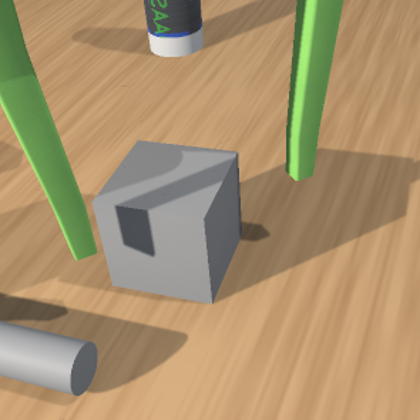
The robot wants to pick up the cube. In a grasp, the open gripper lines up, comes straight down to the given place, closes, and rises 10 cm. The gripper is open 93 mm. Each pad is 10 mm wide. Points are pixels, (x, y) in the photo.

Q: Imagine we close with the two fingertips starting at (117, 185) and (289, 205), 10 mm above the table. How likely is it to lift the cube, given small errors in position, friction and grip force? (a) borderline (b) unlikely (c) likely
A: b
